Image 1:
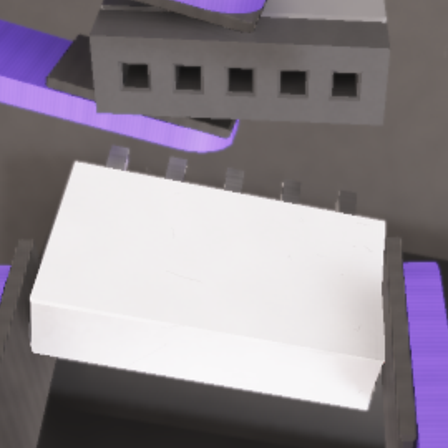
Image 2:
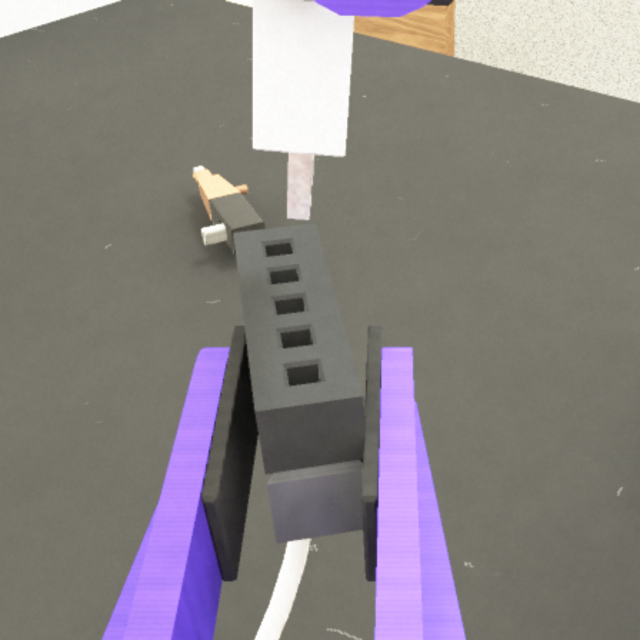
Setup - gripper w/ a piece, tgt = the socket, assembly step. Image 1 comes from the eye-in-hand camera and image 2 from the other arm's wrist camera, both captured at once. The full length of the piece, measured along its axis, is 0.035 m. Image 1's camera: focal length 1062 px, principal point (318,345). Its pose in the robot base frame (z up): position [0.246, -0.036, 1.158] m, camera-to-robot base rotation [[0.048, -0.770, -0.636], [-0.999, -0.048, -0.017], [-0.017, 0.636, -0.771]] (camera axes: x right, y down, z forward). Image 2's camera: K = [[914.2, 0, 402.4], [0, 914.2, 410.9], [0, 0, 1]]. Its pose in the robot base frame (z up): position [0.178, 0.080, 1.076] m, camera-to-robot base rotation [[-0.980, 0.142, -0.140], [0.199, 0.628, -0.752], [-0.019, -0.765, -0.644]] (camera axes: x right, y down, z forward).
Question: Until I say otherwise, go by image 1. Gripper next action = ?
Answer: Swing the piece's rear end 7° to the near side, pivoting on its leading end. Roll it 9° counterclockwise, as seen from its rear end. Shift the piece 0.8 mm left and 4.1 mm to the near side. Then push it straight in.
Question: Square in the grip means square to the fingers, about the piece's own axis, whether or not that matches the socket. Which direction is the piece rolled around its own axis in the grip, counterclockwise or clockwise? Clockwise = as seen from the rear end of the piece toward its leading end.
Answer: Clockwise
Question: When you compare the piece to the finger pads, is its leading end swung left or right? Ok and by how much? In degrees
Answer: Right, 3°
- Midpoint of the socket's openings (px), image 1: (240,81)
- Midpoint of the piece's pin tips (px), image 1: (234,176)
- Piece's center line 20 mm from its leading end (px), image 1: (219,273)
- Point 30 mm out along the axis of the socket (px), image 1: (228,183)
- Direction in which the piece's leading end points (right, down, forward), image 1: [0.04, -0.72, 0.69]
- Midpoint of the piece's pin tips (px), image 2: (305,150)
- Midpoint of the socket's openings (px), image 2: (289,303)
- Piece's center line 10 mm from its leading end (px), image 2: (308,68)
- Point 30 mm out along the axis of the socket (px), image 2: (262,80)
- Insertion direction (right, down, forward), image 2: [0.03, 0.78, 0.63]
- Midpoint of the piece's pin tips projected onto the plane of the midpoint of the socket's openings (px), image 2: (319,298)
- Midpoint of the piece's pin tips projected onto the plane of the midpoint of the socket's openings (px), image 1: (242,106)
